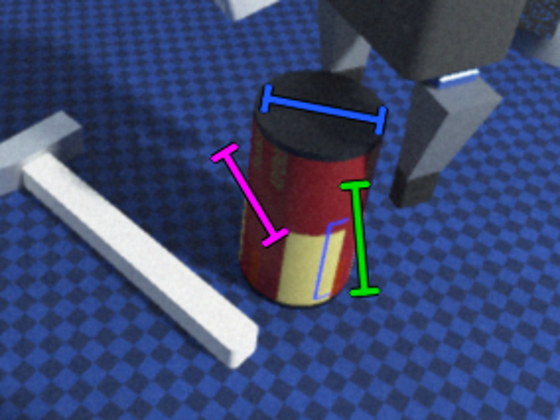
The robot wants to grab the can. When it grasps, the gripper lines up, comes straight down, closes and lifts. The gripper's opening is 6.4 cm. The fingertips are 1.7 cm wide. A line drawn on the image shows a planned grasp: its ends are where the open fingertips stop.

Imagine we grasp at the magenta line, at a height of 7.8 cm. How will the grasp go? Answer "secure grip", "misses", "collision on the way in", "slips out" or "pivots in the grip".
slips out
